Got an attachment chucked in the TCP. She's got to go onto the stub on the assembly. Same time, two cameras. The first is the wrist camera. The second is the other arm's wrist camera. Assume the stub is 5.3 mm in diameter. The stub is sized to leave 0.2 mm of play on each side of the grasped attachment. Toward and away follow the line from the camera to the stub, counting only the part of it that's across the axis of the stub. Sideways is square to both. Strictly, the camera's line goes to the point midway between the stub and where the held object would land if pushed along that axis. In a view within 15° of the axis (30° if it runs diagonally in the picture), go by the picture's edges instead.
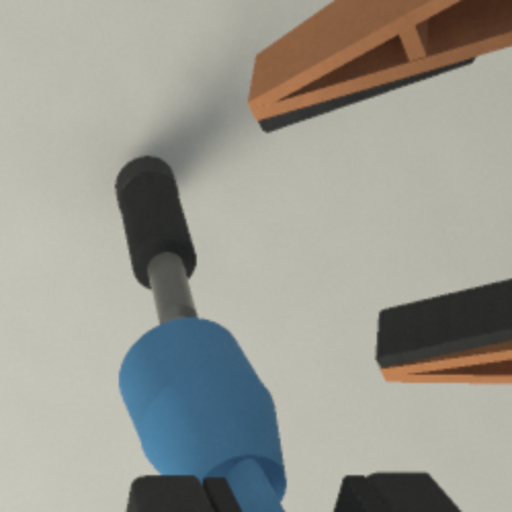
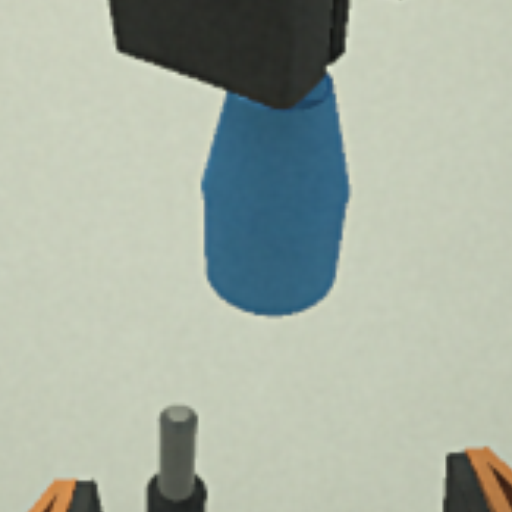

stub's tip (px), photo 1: (179, 325)
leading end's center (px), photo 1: (179, 371)
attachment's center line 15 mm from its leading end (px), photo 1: (214, 439)
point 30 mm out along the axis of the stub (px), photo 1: (209, 444)
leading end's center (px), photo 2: (270, 267)
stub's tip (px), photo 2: (178, 413)
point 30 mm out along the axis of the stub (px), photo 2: (184, 242)
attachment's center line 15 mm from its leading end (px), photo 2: (277, 164)
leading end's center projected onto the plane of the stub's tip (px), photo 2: (249, 420)
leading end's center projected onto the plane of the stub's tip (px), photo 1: (155, 268)
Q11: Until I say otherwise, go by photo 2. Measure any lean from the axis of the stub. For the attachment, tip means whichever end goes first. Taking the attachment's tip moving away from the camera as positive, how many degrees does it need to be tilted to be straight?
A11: -7°
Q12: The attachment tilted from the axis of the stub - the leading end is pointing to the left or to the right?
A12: right
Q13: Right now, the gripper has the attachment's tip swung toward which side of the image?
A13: Right
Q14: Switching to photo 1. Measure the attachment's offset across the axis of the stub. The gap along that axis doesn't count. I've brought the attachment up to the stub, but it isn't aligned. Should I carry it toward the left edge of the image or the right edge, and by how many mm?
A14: The right edge, 1.4 mm
